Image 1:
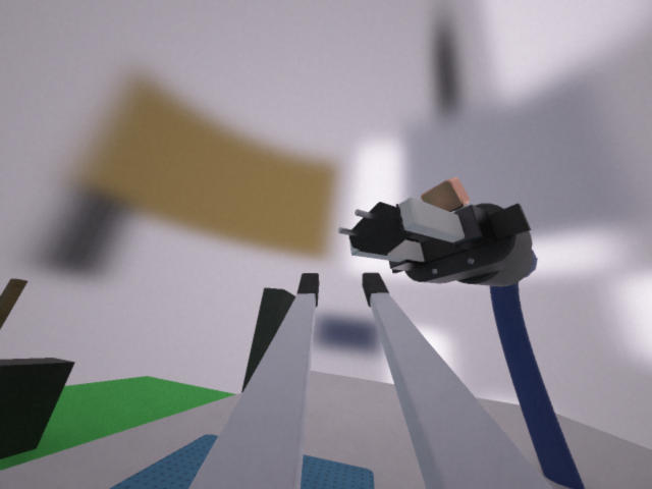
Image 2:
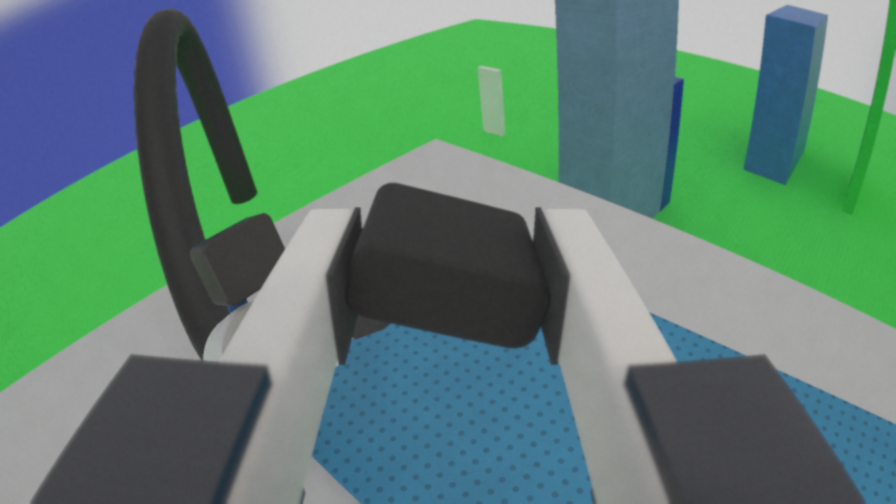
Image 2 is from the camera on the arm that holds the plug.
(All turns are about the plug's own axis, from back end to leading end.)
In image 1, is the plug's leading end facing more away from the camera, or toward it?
Toward
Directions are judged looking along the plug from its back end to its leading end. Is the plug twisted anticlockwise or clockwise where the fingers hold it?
Clockwise
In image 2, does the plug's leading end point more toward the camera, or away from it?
Away
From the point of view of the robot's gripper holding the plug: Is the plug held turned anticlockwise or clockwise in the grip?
Clockwise
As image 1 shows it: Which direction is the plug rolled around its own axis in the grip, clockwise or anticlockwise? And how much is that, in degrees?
15° anticlockwise
